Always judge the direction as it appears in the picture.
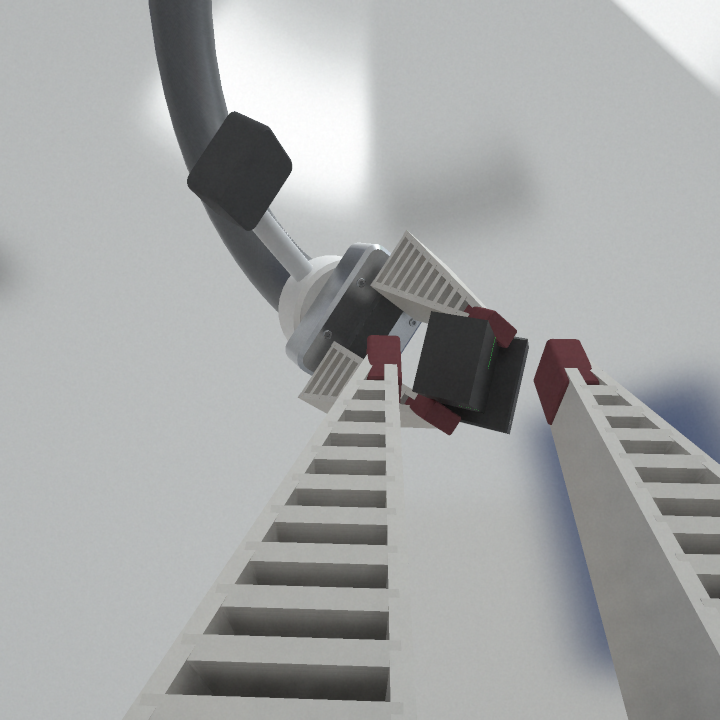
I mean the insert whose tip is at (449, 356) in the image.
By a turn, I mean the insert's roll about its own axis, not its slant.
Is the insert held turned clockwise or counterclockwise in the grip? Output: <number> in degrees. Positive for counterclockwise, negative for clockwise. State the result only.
19
